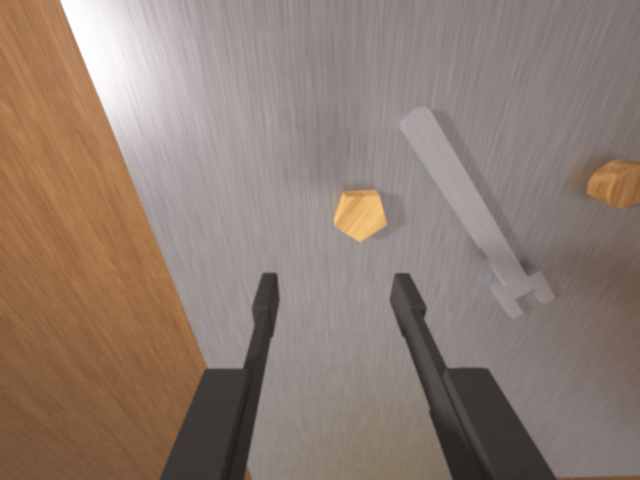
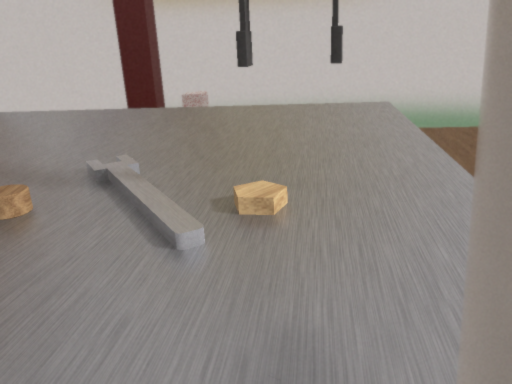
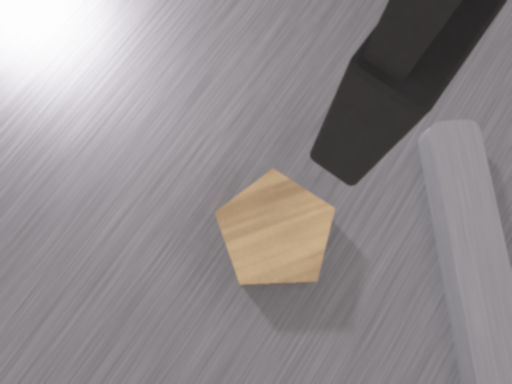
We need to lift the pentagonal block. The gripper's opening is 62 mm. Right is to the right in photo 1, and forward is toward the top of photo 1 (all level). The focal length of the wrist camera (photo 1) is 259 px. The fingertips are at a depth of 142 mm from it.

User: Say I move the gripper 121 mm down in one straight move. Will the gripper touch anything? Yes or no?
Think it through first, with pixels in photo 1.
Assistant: Path of the gripper's tip: (335, 287) to (327, 205)
Height above the table: 120 mm to -1 mm
After 105 mm, a finger hits the pentagonal block at (362, 221).
Answer: Yes
